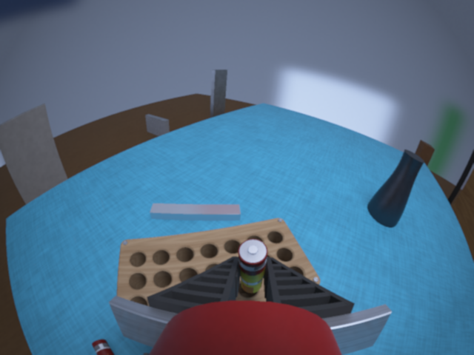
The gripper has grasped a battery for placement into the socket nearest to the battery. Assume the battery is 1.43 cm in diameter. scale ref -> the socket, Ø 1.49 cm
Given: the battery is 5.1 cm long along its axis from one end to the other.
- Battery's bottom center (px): (251, 283)
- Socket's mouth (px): (248, 288)
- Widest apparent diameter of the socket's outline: 20 px
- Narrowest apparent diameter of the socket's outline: 18 px
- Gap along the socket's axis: 8.5 mm
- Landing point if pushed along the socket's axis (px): (249, 288)
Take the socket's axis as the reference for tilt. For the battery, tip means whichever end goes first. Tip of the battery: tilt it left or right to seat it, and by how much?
Left by 6°
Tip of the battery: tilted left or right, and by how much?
Right by 6°
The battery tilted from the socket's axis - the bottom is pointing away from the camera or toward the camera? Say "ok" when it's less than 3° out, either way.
Away
